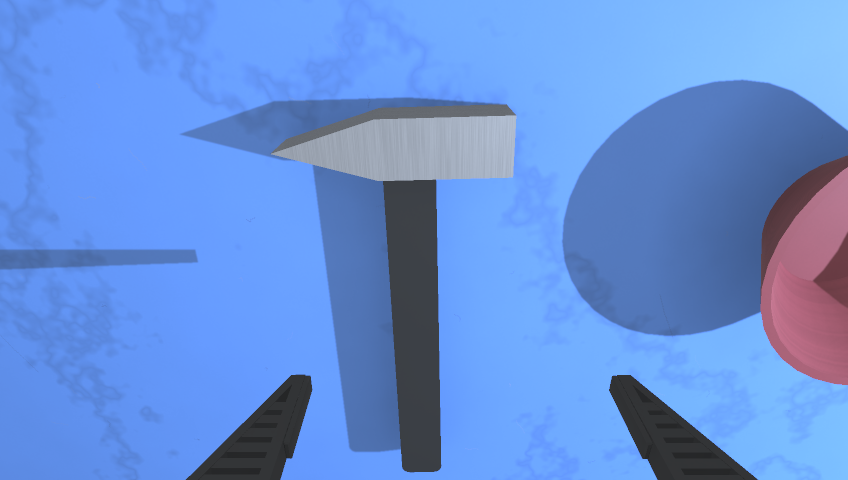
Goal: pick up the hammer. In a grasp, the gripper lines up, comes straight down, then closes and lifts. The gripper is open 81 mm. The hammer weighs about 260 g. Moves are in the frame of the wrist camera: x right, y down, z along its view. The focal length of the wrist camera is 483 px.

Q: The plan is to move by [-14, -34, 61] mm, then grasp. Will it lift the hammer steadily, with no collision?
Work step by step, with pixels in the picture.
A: Open fingertips: [312, 251] and [515, 251]
Their height above the table: 10 mm
Way in: clear.
The fingers overlap it by 6 mm from their tips.
Width at the pads: 18 mm
Once gripped, the pads press on it head-on.
Weight: about 260 g
Center of mass: [416, 167], 35 mm horizontally from the middle of where it's gripped
The pads can hold that.
Answer: Yes

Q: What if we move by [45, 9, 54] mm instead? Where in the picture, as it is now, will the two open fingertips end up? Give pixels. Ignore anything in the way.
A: [461, 363] and [673, 363]

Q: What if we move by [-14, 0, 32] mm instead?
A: [292, 354] and [531, 354]

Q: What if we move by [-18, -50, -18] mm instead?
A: [216, 189] and [560, 189]

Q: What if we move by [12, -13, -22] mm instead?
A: [341, 355] and [700, 355]

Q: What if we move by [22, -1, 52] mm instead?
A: [400, 339] and [613, 340]

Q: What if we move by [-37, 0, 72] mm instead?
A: [263, 330] and [456, 330]

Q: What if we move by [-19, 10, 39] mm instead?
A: [284, 378] and [513, 378]
